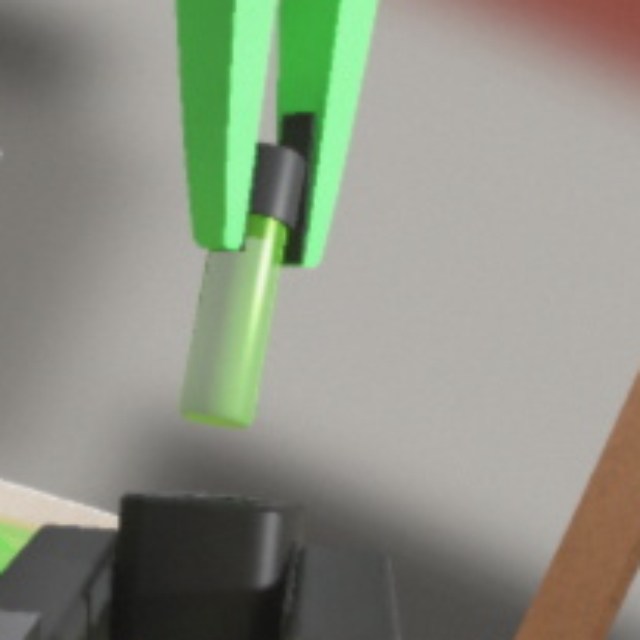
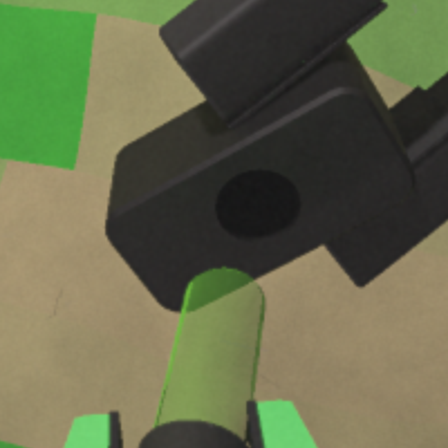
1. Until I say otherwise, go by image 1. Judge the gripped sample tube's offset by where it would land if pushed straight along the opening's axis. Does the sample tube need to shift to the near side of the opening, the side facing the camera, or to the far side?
near
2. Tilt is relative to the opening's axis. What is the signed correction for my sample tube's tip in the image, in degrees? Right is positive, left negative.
4.1°
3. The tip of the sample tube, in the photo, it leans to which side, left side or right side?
left
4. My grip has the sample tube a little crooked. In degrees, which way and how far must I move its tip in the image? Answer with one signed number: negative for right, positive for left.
-4.1°
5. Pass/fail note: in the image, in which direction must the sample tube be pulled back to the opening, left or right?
Right
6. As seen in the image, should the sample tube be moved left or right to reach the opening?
Right
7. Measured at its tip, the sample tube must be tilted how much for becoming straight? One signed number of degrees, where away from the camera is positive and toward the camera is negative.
+6.4°
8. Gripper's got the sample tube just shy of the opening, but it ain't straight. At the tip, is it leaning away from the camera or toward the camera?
Toward
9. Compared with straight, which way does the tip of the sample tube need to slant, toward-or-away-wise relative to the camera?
Away from the camera
